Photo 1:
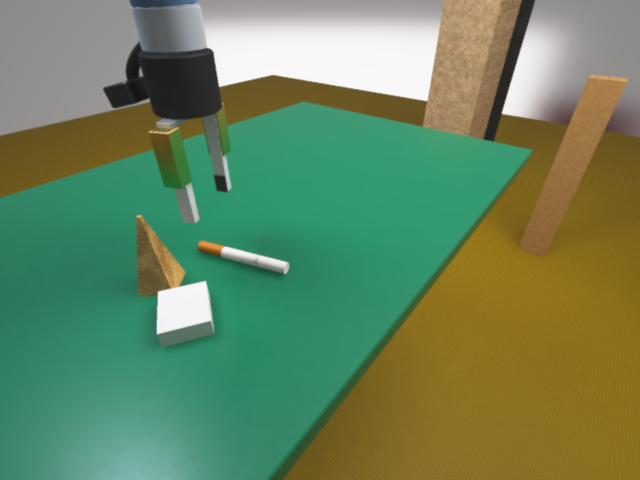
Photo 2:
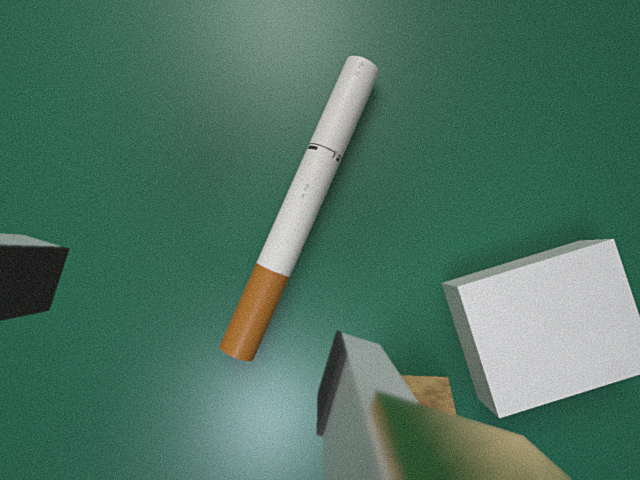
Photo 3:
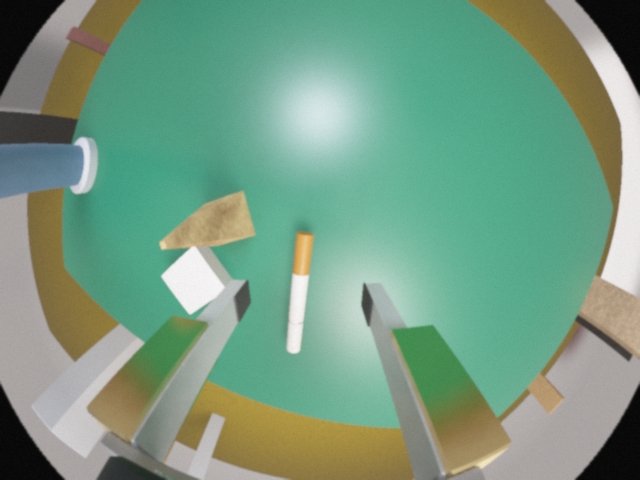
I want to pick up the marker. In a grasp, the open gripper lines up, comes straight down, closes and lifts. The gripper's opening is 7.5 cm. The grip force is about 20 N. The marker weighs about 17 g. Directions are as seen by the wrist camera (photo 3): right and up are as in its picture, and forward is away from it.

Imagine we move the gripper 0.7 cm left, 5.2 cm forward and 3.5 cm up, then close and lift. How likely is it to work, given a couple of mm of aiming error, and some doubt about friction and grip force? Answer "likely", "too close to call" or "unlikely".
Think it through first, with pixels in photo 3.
Open fingertips: [260, 239] and [343, 241]
Their height above the table: 2.1 cm
Way in: clear.
Between the pads: nothing. They close 0.5 cm short of it.
Answer: unlikely
